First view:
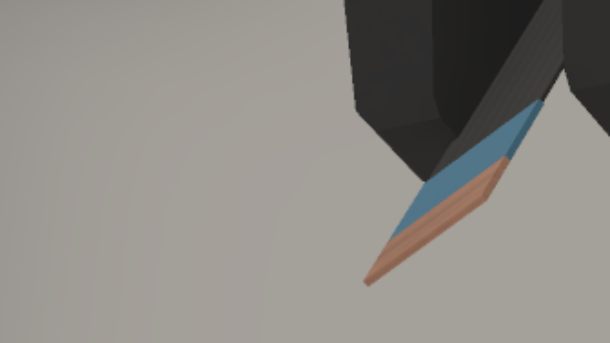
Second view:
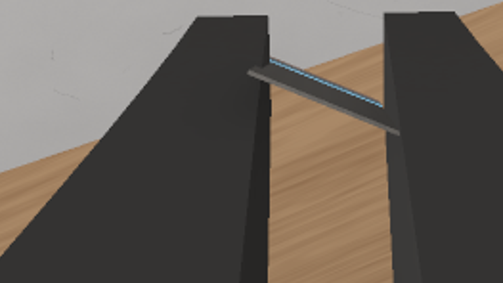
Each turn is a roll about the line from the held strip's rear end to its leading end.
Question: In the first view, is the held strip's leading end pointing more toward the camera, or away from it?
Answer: toward

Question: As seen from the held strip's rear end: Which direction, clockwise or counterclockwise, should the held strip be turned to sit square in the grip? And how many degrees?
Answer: counterclockwise, 23°

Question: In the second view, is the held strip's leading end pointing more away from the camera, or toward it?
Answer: away
